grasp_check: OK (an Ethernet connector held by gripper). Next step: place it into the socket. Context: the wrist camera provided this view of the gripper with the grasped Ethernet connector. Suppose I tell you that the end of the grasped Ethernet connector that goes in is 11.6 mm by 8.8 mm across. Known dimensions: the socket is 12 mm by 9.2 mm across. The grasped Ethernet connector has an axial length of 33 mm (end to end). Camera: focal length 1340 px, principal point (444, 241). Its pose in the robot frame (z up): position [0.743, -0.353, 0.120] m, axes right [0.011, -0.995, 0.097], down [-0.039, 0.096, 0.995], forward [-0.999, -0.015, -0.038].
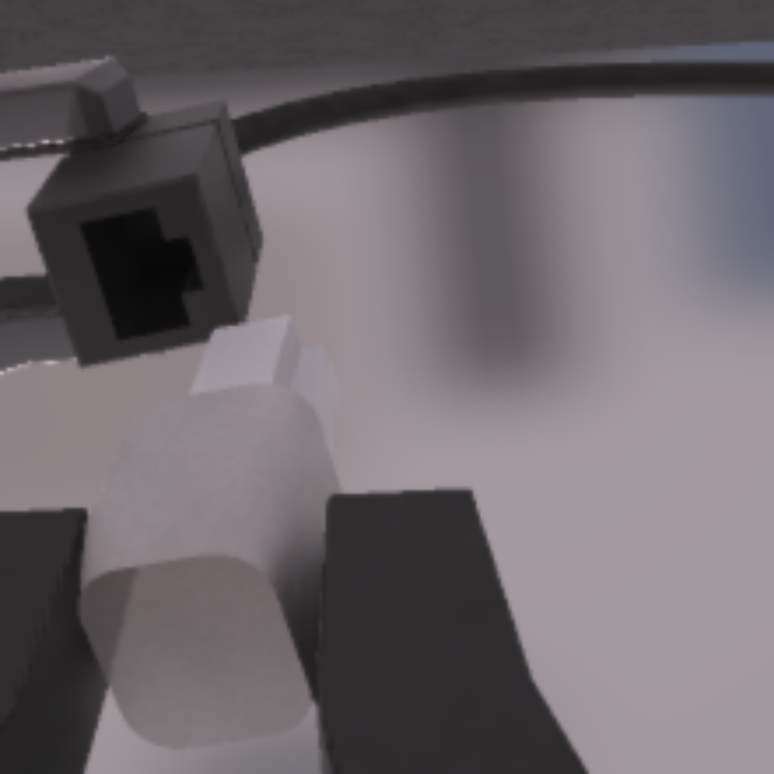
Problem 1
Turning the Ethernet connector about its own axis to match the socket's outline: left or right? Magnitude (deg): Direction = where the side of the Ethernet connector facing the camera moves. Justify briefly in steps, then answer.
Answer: Across its tip, its midline runs from (221, 388) to (321, 370)
Matched to the socket, that would run from (221, 387) to (321, 371)
So it's rolled about 1° left
Final answer: 1° right

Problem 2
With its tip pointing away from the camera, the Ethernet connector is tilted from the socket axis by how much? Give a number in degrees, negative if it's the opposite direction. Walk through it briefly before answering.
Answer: If it were straight, the Ethernet connector would be seen about 28° from end-on
It's seen about 33° from end-on
Its tail end leans 33 - 28 = 5° farther from the camera, so its tip points closer to the camera
Final answer: -5

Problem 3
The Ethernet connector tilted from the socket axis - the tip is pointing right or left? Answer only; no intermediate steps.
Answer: right

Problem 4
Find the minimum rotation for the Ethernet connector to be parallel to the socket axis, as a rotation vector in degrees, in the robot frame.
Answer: [2, 4, -4]

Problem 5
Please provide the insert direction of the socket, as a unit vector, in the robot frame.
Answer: [-0.92, 0.00, -0.40]

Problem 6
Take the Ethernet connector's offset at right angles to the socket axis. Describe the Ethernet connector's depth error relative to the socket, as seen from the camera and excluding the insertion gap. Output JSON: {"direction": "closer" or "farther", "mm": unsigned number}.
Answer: {"direction": "farther", "mm": 0.8}

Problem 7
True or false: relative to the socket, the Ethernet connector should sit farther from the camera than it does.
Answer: False

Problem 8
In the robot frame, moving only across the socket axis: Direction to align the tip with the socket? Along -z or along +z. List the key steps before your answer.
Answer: Move right ≈ -13.7 mm, along [-0.16, -0.92, 0.35]
Move farther from the camera ≈ -0.8 mm, along [-0.37, 0.39, 0.84]
z: -13.7 × 0.35 + -0.8 × 0.84 = -5.5 mm
Final answer: -z

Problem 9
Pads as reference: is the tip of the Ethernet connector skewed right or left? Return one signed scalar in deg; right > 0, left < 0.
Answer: 4
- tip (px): (271, 379)
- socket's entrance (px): (136, 275)
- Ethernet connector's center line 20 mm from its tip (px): (231, 526)
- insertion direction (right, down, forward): [-0.05, -0.37, 0.93]
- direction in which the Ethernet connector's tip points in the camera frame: [0.03, -0.43, 0.90]
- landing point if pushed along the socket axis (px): (280, 322)
